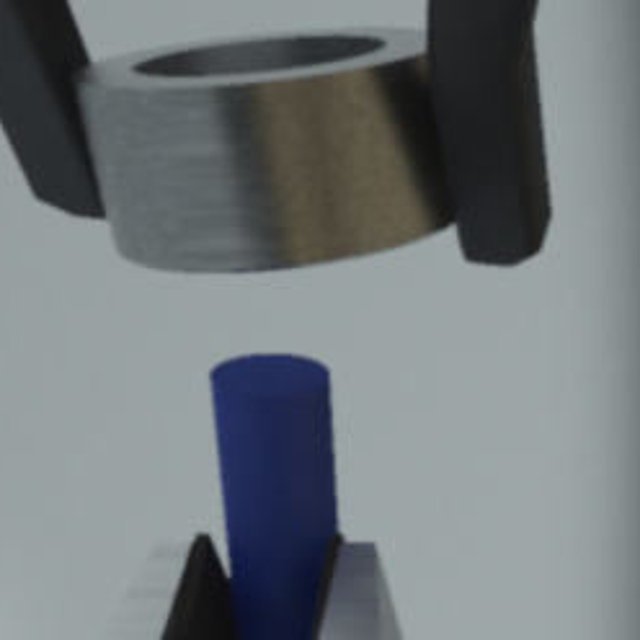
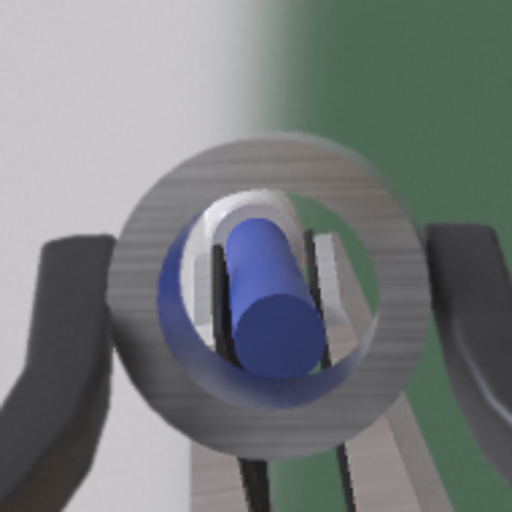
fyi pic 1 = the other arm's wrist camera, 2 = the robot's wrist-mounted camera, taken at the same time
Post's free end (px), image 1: x=270, y=373
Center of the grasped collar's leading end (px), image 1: x=295, y=226
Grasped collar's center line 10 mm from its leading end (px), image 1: x=267, y=84
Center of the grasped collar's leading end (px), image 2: x=281, y=278
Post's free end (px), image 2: x=280, y=339
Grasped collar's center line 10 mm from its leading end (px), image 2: x=270, y=296
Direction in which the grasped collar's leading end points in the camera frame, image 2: [0.06, -0.07, 1.00]
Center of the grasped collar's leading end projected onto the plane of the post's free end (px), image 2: x=276, y=263
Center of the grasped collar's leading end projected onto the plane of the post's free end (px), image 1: x=302, y=341

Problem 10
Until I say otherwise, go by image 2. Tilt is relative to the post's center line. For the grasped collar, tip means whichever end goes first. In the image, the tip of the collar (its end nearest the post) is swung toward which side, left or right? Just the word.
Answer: right

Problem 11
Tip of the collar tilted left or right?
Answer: Right

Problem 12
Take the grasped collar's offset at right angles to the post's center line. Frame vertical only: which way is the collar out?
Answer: Toward the top

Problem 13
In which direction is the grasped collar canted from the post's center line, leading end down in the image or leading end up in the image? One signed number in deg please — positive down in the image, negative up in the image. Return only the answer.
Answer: 1

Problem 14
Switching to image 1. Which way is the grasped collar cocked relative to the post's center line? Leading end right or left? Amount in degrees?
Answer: Right, 7°

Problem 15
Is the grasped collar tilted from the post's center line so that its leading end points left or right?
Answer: Right
